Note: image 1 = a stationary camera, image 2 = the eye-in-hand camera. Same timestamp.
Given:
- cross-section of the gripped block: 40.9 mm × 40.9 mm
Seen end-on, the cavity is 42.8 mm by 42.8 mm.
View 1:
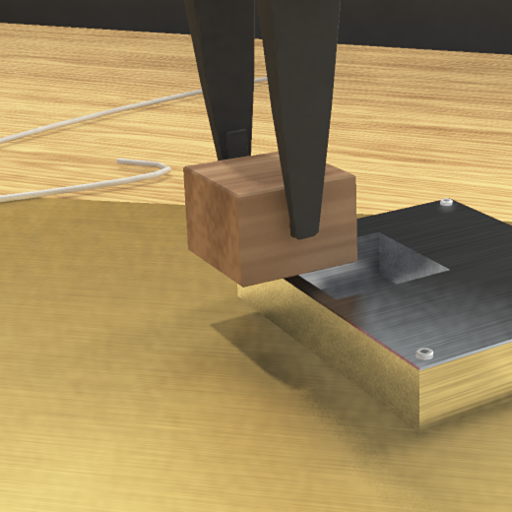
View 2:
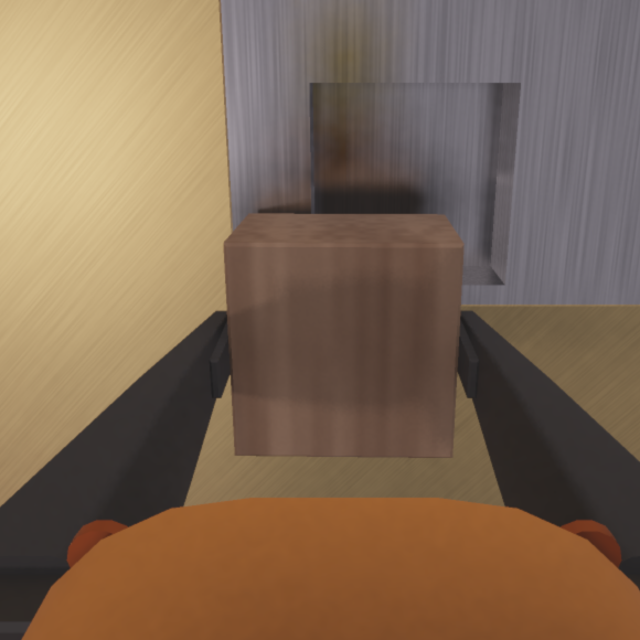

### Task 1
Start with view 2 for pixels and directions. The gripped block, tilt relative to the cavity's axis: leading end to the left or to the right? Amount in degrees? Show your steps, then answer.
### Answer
Leading end at [346, 306]
20 mm back along its center line: [344, 338]
If it were straight, that would be at [346, 340]
The difference has a component of 2.2 px to the left
At about 5.23 px/mm, that's 2.2 / 5.23 = 0.4 mm
Its rear end leans asin(0.4 / 20) = 1° that way, so its leading end points to the right
=> 1 degree right
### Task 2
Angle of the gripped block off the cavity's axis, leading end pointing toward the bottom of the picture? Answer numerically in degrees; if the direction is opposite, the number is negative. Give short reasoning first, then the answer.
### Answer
Leading end at [346, 306]
20 mm back along its center line: [344, 338]
If it were straight, that would be at [346, 340]
The difference has a component of 1.7 px toward the top of the picture
At about 4.88 px/mm, that's 1.7 / 4.88 = 0.3 mm
Its rear end leans asin(0.3 / 20) = 1° that way, so its leading end points toward the bottom of the picture
=> 1
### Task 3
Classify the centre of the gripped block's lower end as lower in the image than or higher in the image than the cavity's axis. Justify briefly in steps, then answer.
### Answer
Leading end at [346, 306], cavity at [411, 188]
Gap along the axis ≈ 3.5 mm
Pushed straight in, it lands at [346, 301]
Its miss has a component of 112.5 px toward the bottom of the picture
Scale that way ≈ 4.47 px/mm
Offset = 112.5 / 4.47 = 25.2 mm
=> Lower
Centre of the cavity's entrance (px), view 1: [359, 263]
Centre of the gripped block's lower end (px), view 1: [271, 256]
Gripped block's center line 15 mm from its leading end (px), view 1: [269, 212]
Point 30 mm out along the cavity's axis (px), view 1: [357, 176]
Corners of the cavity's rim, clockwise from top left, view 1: [271, 257], [379, 232], [450, 269], [336, 299]
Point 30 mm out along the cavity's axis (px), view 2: [428, 216]
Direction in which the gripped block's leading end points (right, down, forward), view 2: [0.02, -0.30, 0.95]
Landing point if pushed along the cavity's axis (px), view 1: [271, 266]
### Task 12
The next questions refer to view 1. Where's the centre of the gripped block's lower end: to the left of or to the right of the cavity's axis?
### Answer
Left
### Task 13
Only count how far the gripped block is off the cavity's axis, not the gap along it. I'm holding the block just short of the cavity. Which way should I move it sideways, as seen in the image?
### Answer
Right.
